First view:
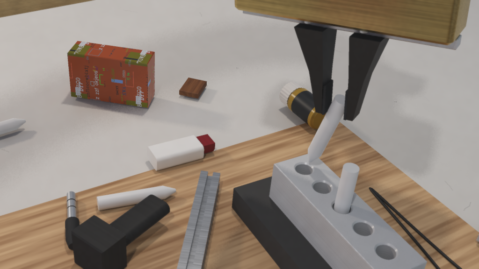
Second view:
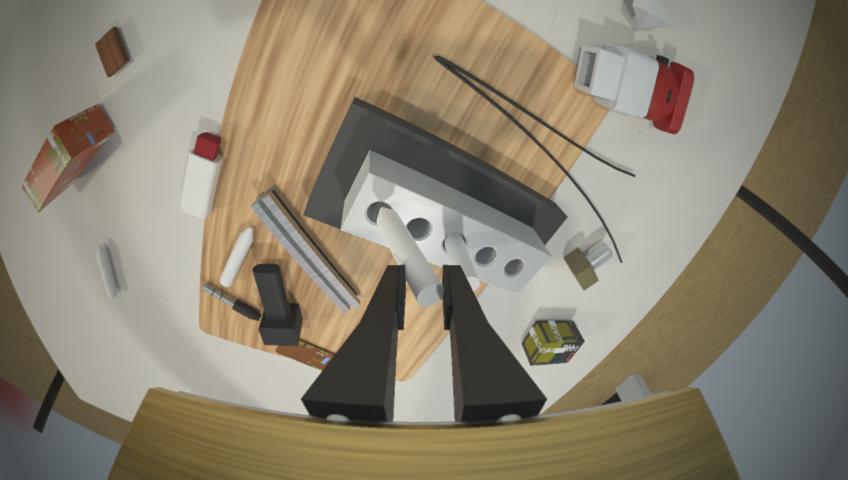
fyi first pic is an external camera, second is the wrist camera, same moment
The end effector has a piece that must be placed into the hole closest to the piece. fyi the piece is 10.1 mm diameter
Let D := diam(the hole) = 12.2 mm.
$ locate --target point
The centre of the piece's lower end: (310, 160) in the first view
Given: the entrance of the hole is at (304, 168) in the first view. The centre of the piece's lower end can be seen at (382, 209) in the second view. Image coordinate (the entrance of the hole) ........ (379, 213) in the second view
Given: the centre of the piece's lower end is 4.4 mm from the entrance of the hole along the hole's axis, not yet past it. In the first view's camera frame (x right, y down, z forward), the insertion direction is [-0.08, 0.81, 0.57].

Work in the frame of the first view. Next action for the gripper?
Tilt the piece's rear end 13 deg to the left and 6 deg away from the viewer, pivoting on its leading end. Move the piece 3 mm to the left and 4 mm toward the viewer. Then slide it straight in.
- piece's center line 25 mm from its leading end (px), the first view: (323, 135)
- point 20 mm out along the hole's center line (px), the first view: (308, 145)
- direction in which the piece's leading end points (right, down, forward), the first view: [-0.27, 0.69, 0.67]
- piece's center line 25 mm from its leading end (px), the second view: (399, 240)
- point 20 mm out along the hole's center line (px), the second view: (380, 237)
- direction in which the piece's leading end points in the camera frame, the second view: [-0.37, -0.55, 0.75]
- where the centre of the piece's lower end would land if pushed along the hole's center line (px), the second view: (382, 204)
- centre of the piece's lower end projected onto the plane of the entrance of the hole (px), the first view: (309, 165)
